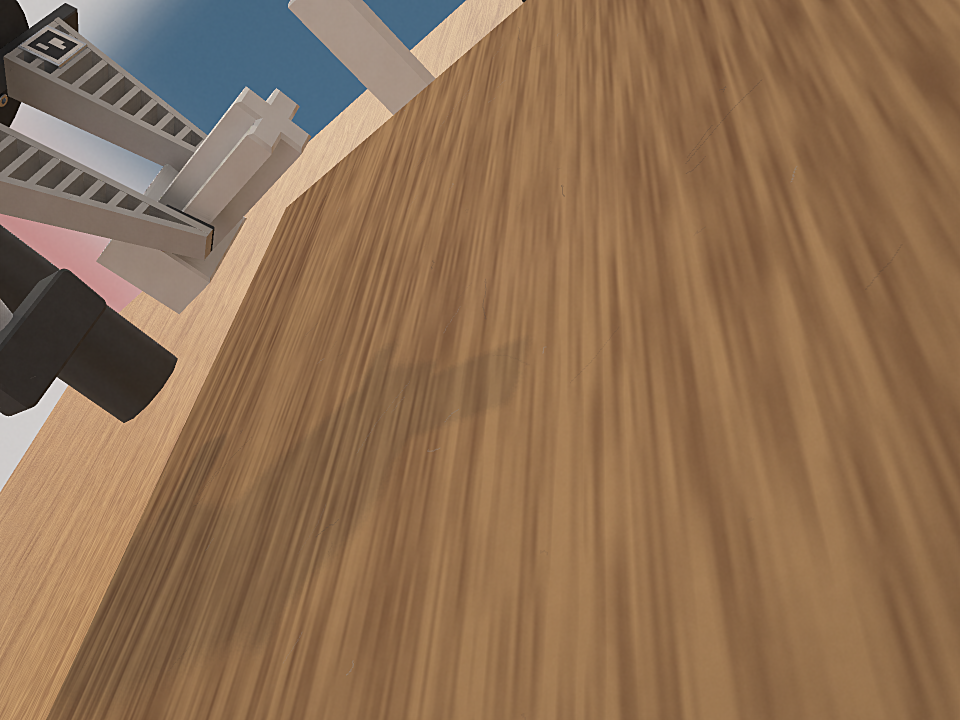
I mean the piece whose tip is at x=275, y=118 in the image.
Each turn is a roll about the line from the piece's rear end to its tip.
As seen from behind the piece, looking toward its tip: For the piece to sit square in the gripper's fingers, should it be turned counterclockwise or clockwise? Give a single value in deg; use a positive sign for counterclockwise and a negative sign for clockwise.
7

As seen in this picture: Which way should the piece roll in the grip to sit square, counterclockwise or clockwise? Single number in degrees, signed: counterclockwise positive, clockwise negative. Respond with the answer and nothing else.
-7

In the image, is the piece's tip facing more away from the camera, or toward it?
Toward

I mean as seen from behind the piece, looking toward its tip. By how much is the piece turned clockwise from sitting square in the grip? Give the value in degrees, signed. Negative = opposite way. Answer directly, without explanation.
7

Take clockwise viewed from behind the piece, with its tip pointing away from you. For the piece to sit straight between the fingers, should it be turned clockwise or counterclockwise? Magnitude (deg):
Counterclockwise, 7°
